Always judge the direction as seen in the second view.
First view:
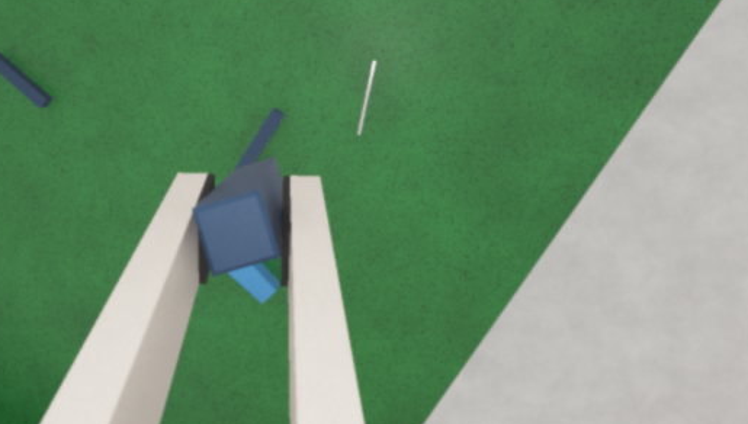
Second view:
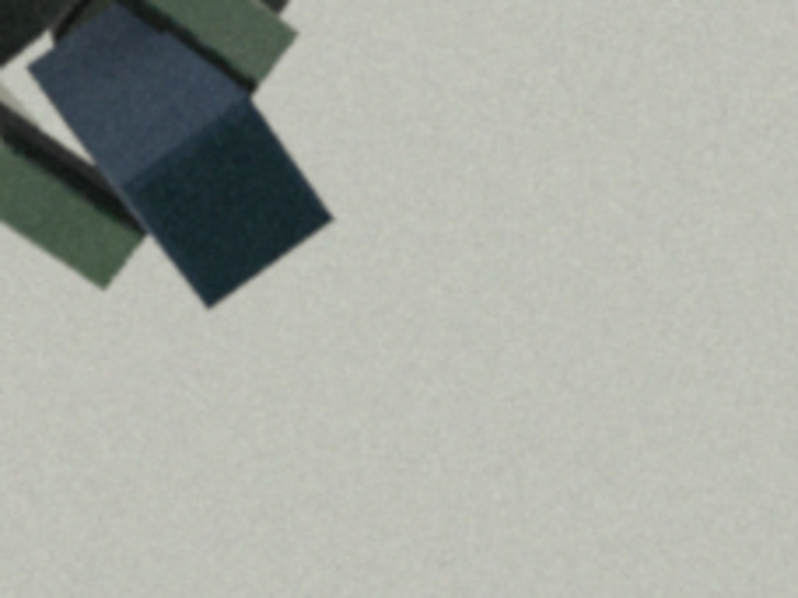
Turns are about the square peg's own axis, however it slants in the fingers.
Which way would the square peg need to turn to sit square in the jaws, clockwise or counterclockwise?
counterclockwise
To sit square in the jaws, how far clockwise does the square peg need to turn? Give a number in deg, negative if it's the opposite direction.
-18
